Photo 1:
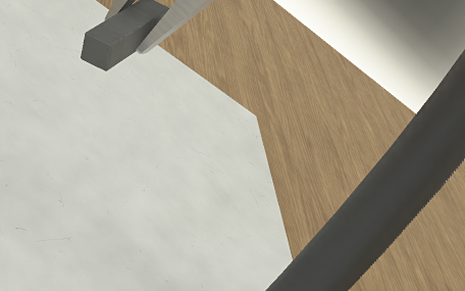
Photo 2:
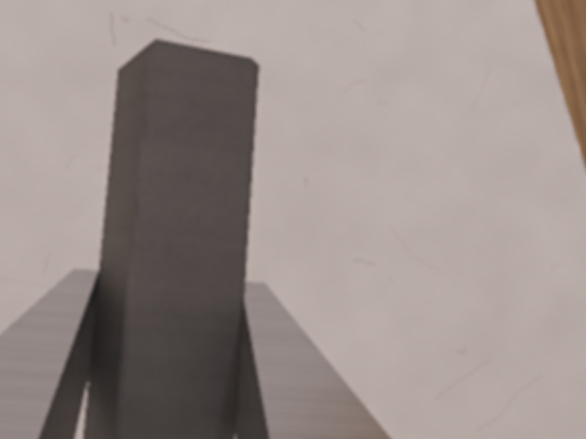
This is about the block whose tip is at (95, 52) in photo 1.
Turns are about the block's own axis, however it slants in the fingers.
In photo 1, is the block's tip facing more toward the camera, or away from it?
toward
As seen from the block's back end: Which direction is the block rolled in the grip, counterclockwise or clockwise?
clockwise
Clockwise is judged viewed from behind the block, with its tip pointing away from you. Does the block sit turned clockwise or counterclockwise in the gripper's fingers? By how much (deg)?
clockwise, 20 deg
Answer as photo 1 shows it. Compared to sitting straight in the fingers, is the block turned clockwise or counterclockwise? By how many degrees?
counterclockwise, 20 deg
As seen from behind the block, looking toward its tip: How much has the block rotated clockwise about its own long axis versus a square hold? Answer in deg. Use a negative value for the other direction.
20
